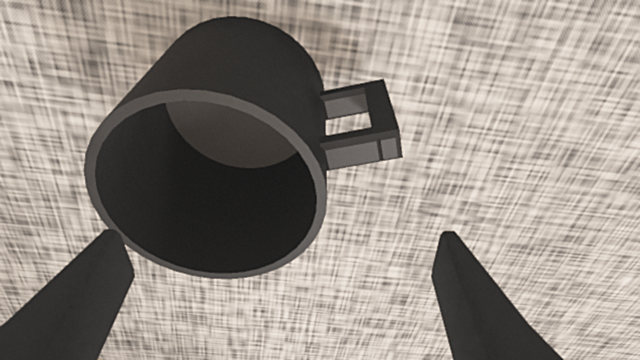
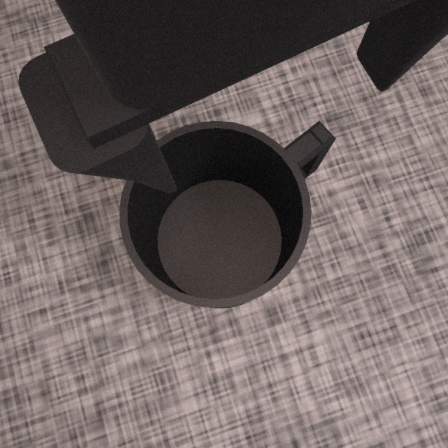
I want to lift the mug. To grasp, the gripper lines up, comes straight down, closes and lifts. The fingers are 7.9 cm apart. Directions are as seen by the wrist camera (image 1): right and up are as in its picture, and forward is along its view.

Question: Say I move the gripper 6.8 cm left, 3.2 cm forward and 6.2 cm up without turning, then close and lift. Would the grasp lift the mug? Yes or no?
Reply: No
